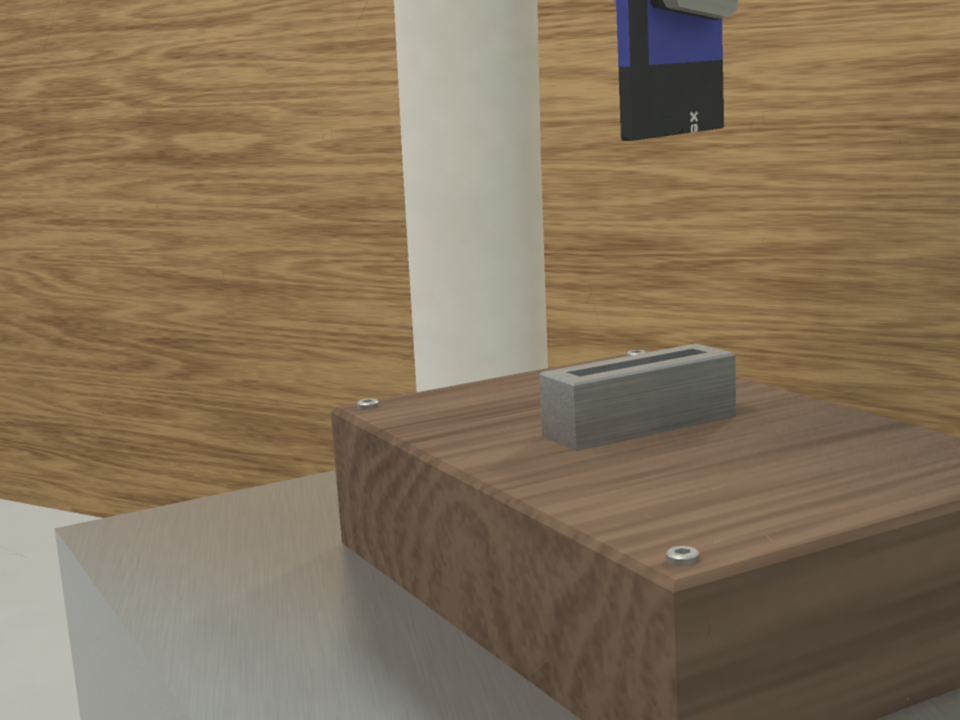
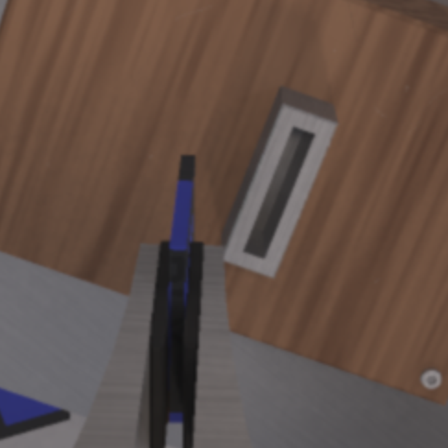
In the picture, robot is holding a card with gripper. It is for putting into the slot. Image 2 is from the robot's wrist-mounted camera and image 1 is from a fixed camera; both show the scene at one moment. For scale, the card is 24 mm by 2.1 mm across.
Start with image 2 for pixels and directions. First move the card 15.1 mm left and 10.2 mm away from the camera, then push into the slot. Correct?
No. That move goes the wrong way. Twist the card 19° clockwise, as seen from its back end. Shift the card 15.1 mm right and 10.2 mm away from the camera. Then push it straight in.
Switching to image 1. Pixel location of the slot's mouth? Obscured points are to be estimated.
(638, 362)
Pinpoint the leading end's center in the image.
(674, 134)
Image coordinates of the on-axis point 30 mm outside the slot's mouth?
(632, 183)
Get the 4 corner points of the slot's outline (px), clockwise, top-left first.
(565, 372), (692, 348), (708, 352), (579, 376)
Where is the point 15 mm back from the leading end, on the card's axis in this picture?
(671, 31)
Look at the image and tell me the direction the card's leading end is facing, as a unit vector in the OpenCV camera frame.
[0.06, 0.97, 0.22]
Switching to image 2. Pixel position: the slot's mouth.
(278, 193)
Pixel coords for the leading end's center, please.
(187, 229)
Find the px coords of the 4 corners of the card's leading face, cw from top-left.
(181, 154), (195, 154), (193, 303), (179, 302)
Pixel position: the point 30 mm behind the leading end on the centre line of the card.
(177, 329)
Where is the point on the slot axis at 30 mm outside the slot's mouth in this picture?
(285, 267)
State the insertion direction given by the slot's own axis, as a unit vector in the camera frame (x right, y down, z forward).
[0.04, -0.23, 0.97]
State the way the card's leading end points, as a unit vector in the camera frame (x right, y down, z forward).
[0.04, -0.23, 0.97]
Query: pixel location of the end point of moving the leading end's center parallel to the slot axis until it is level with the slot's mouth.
(195, 141)
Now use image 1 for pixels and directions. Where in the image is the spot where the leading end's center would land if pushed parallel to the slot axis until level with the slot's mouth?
(681, 385)
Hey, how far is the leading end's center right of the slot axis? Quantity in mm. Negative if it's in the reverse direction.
+6.8
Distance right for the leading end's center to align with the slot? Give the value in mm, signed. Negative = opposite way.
-6.8
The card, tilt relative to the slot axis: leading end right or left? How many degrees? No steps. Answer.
0°
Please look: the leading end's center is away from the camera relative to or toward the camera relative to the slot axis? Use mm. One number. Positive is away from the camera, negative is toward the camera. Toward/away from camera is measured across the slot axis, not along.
-16.8
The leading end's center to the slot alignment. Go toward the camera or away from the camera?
Away
